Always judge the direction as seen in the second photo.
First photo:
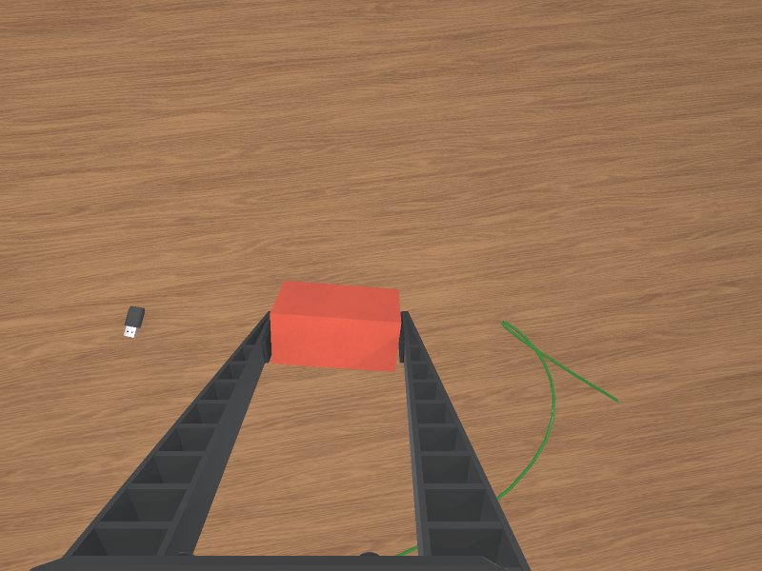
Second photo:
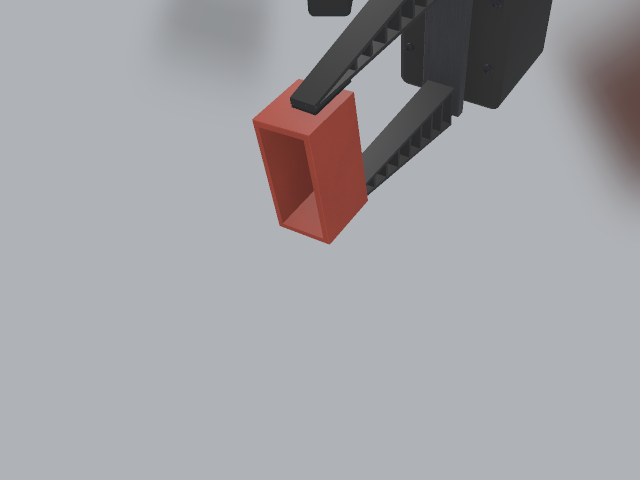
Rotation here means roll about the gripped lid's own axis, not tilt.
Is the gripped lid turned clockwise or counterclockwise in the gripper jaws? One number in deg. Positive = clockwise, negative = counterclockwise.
-5
